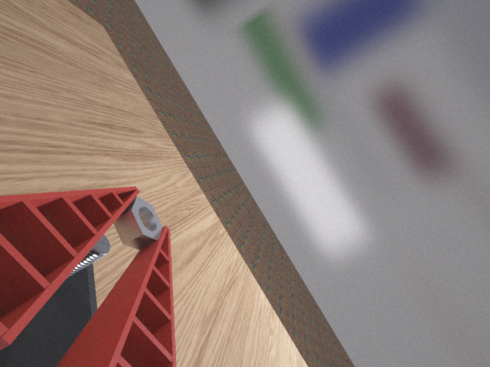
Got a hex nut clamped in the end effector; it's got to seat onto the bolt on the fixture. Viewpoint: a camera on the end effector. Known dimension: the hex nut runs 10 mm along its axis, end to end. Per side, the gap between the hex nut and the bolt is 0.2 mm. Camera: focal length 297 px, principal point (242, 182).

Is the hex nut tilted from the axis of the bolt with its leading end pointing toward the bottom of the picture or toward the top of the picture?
up
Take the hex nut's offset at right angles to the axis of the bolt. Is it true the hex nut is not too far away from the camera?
No
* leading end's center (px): (129, 228)
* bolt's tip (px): (100, 242)
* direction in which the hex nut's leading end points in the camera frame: [-0.88, 0.45, 0.14]
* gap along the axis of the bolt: 13.3 mm
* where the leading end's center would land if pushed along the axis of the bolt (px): (106, 242)
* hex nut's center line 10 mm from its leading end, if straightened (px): (146, 217)
